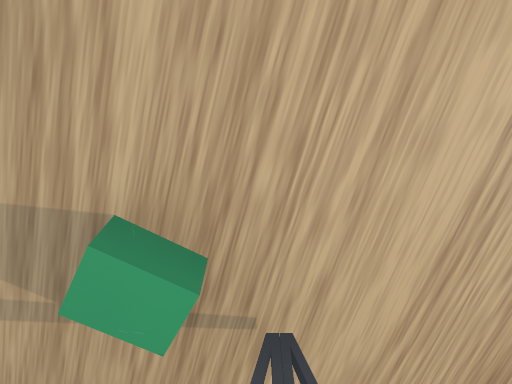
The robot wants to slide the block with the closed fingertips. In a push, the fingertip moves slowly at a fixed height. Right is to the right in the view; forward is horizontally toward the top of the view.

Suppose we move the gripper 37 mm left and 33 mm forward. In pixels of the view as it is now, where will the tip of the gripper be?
(167, 258)

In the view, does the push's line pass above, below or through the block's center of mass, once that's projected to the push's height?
Above it

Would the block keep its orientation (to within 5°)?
No
